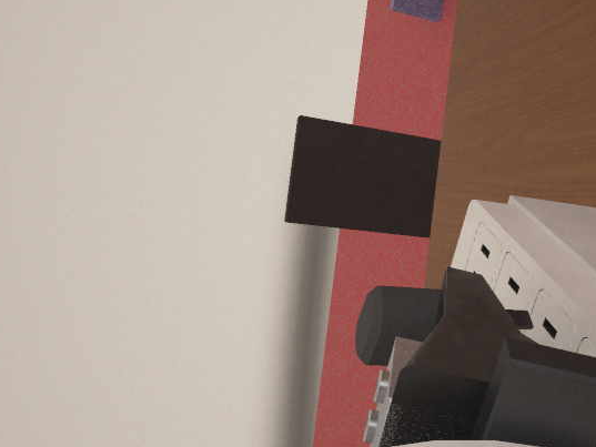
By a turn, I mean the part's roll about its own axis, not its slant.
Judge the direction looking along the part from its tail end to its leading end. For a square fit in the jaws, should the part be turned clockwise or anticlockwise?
Anticlockwise
